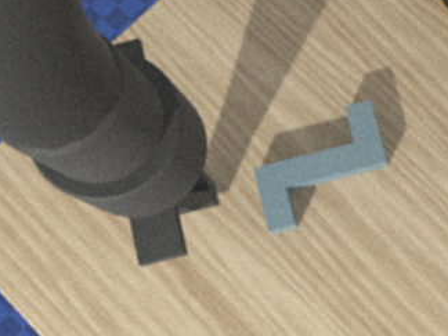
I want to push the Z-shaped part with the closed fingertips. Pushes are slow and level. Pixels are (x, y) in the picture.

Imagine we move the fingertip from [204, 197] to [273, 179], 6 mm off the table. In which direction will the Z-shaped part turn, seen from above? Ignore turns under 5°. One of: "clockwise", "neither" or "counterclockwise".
neither
